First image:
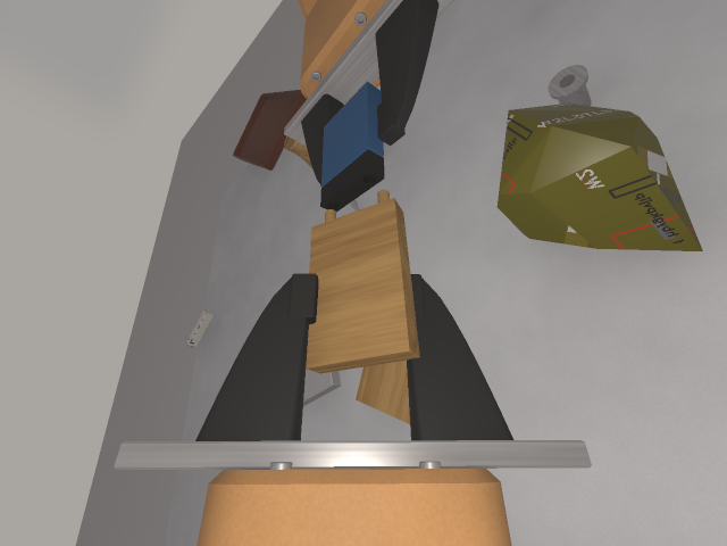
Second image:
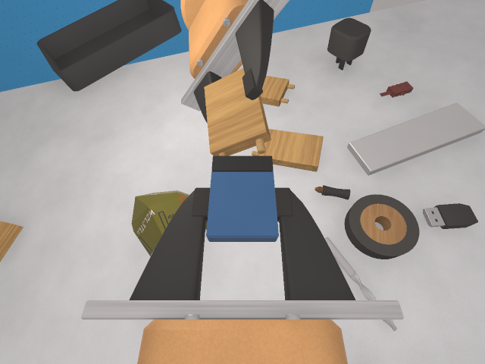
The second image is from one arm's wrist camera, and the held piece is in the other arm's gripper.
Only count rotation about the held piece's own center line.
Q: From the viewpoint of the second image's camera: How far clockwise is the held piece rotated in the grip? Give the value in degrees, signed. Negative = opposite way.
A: 28
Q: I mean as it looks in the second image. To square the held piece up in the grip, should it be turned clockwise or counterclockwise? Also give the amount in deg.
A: Counterclockwise, 28°
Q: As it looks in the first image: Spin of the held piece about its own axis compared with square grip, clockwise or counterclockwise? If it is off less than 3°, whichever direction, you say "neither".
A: Counterclockwise
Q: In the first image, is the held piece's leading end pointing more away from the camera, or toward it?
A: Away
